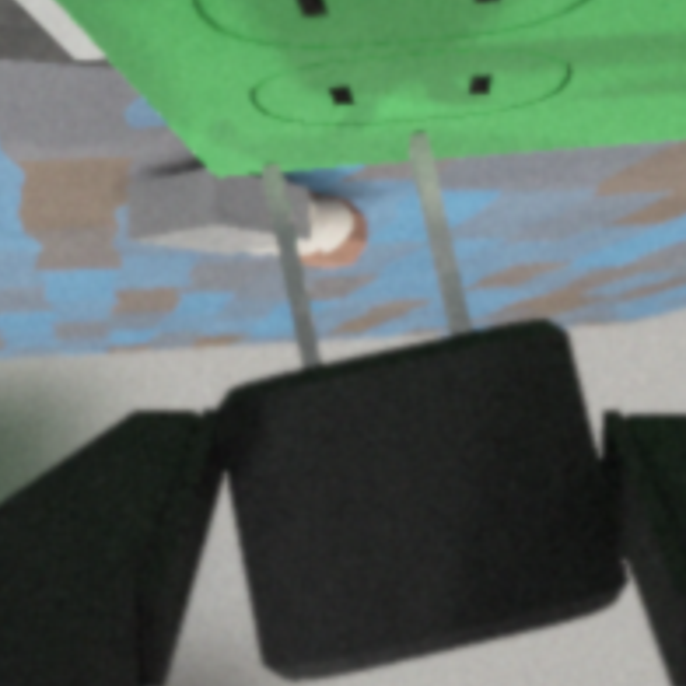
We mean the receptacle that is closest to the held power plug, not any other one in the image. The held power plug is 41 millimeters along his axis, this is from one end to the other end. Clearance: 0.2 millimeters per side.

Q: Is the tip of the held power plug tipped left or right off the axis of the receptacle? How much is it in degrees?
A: left, 8°

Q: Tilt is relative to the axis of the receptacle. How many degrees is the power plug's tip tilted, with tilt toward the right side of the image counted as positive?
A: -8°

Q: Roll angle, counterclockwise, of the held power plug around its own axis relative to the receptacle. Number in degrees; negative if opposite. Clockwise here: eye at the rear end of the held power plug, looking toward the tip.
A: -3

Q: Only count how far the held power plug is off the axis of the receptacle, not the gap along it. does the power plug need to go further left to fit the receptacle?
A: no

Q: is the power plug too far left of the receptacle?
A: yes

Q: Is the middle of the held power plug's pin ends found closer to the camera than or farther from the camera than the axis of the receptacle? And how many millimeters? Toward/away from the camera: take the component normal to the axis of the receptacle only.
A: closer, 6 mm

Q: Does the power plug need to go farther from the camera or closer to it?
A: Farther from the camera, by 6 mm.
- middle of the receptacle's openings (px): (410, 90)
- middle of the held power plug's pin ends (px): (344, 153)
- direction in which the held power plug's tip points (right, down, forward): [-0.22, -0.96, 0.19]
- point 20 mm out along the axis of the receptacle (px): (427, 308)
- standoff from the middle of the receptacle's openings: 7 mm
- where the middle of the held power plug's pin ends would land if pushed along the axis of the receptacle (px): (339, 79)
